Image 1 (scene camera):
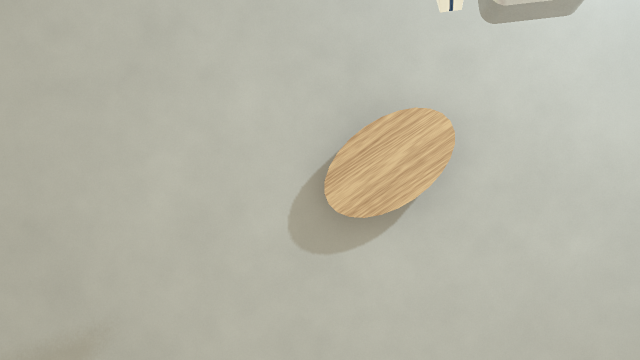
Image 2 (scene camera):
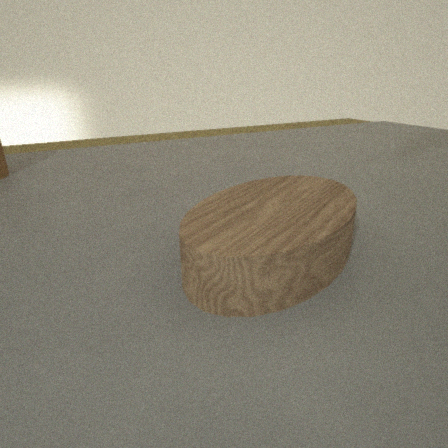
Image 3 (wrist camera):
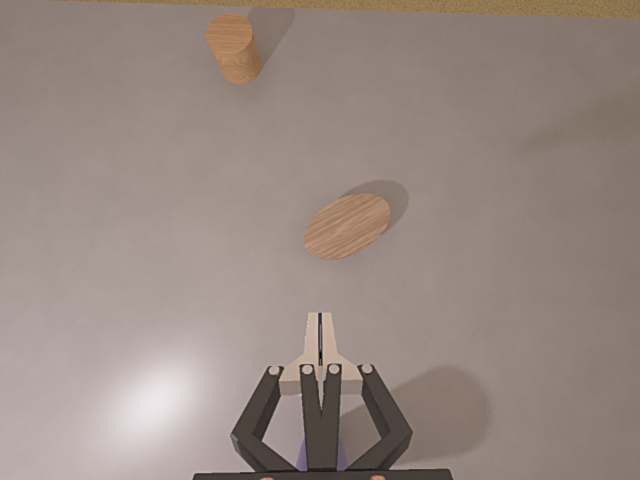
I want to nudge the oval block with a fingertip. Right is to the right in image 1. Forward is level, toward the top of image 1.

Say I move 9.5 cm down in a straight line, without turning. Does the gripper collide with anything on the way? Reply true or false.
false
